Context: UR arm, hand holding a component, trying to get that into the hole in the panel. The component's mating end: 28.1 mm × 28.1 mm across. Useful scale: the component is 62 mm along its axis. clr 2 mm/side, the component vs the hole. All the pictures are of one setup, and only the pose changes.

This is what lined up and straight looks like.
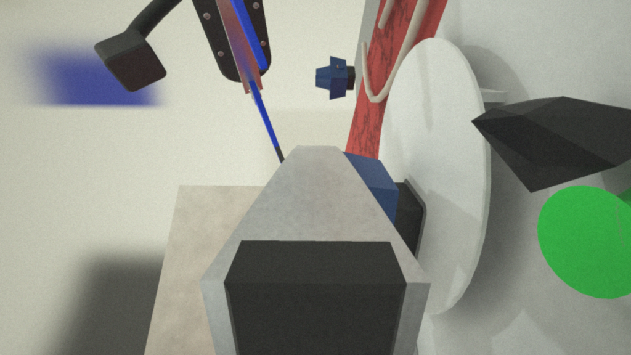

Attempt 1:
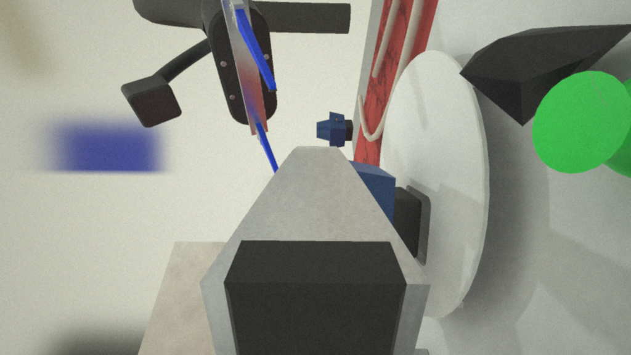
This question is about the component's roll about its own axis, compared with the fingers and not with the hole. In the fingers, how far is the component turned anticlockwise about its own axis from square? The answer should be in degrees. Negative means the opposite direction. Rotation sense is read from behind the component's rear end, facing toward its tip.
13

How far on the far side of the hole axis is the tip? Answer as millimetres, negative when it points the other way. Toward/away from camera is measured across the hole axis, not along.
1.5

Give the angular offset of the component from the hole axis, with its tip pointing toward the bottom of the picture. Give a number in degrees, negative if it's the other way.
0
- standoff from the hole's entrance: 2.1 mm

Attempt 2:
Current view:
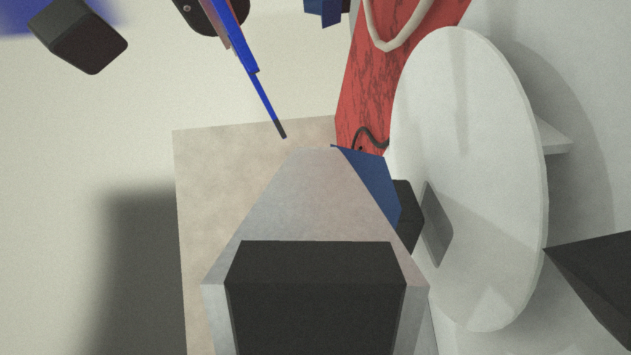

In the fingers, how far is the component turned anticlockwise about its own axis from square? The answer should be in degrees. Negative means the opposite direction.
-15

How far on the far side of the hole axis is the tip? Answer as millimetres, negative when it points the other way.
2.6

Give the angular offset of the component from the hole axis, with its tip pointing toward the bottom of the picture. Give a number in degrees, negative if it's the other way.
6
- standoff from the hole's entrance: 8.7 mm

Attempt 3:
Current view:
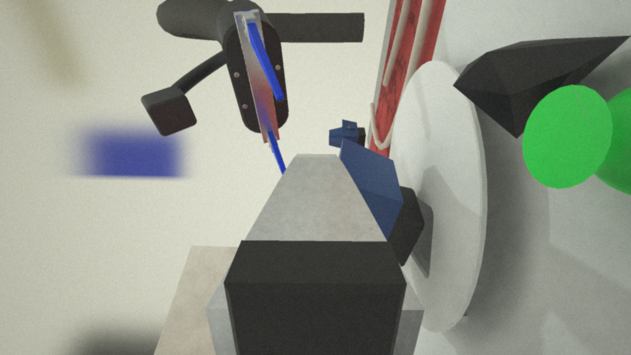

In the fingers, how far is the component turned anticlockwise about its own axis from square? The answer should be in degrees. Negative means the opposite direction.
-7

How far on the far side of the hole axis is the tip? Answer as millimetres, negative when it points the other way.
-1.7

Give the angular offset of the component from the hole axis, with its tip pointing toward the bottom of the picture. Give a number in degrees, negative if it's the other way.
11
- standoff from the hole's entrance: 5.3 mm

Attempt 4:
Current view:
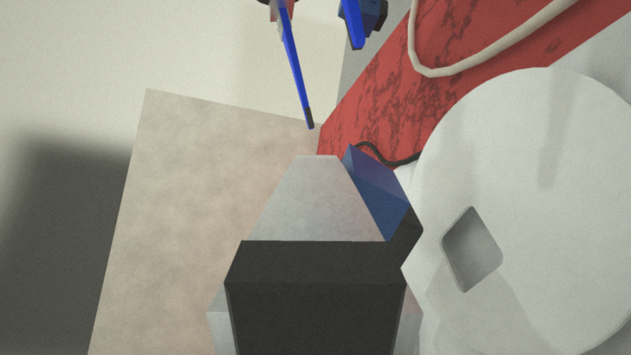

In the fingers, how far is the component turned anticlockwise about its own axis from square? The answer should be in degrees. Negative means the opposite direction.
0

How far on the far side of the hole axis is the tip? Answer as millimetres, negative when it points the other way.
6.6

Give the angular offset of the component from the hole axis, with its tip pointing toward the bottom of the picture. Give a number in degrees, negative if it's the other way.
10
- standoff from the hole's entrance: 29.6 mm

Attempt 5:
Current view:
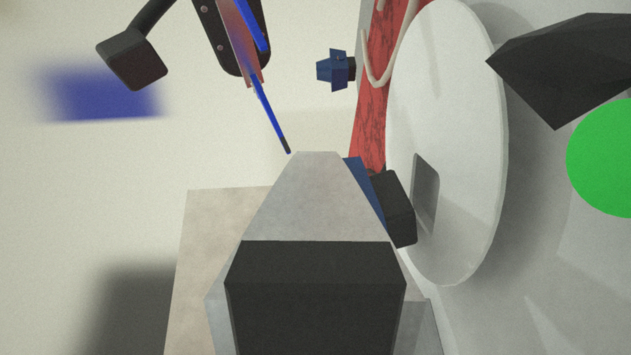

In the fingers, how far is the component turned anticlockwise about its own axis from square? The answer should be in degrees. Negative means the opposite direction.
-21

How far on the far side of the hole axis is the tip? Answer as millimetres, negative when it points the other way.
1.7

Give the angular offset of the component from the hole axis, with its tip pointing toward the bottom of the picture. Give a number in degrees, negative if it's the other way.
-15
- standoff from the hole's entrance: 7.7 mm

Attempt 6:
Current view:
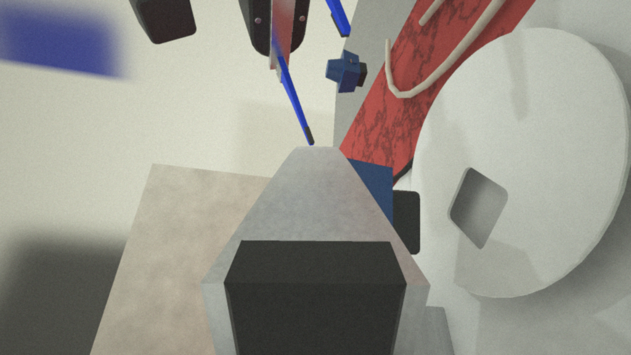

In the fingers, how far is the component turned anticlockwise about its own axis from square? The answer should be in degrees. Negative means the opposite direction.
25

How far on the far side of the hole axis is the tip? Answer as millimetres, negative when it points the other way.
3.4

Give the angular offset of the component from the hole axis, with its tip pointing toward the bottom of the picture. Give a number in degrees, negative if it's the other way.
-6
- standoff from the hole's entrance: 30.8 mm
